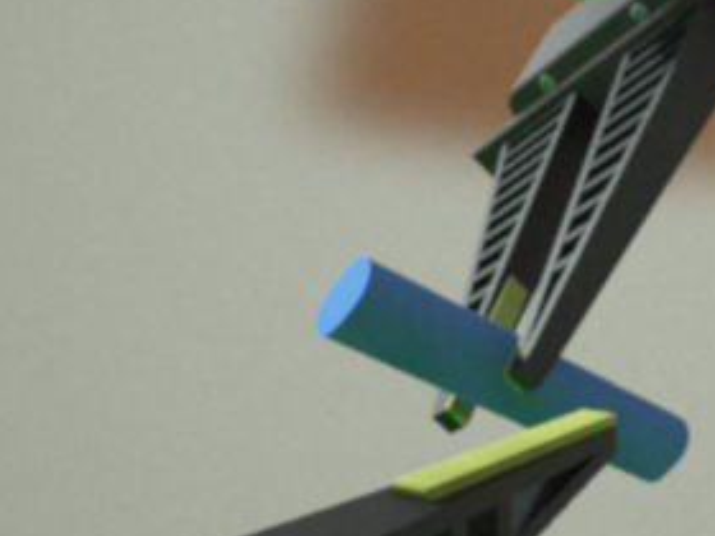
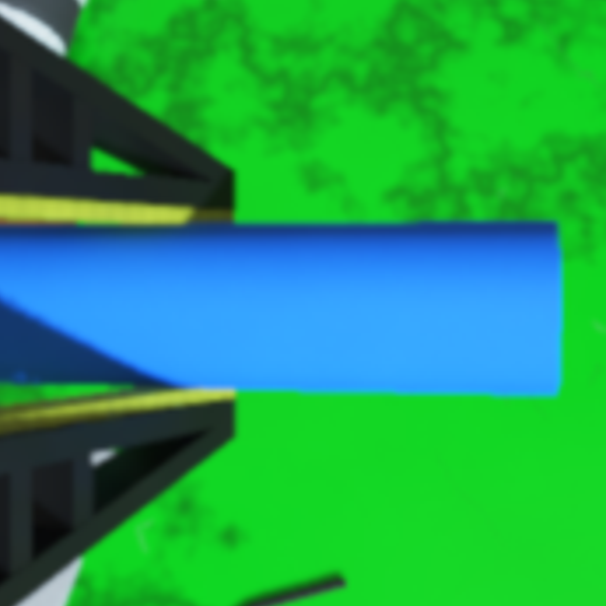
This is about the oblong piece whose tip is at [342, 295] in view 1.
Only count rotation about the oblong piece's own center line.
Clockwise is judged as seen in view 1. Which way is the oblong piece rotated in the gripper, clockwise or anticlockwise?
anticlockwise

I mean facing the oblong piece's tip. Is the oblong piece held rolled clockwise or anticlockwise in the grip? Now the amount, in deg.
anticlockwise, 26°

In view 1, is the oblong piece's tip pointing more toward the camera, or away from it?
toward
